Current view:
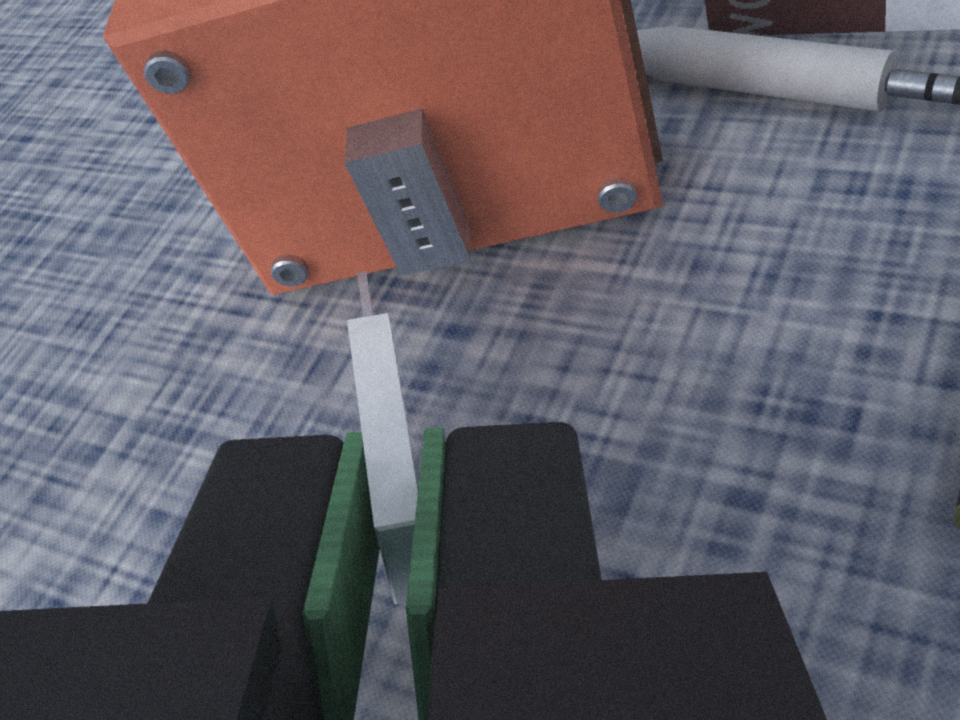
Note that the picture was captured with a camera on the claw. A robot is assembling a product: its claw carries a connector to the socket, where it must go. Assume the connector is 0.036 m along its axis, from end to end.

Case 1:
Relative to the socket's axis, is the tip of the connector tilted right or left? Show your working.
Tip at (368, 306)
30 mm back along its center line: (400, 516)
If it were straight, that would be at (356, 524)
The difference has a component of 43.6 px right
At about 9.88 px/mm, that's 43.6 / 9.88 = 4.4 mm
Its tail end leans asin(4.4 / 30) = 8° that way, so its tip points left
Answer: left
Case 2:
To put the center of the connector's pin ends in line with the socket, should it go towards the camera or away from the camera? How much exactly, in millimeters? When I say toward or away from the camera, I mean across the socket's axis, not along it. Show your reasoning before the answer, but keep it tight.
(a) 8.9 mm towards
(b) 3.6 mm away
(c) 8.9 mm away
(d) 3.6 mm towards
Tip at (368, 306), socket at (410, 214)
Gap along the axis ≈ 12.6 mm
Pushed straight in, it lands at (372, 233)
Its miss has a component of 21.0 px away from the camera
Scale that way ≈ 5.82 px/mm
Offset = 21.0 / 5.82 = 3.6 mm
Answer: d
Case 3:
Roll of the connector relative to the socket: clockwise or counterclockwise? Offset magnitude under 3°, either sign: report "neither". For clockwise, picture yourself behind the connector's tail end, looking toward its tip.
clockwise
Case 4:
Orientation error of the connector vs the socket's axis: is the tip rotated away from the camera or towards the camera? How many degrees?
away, 2°
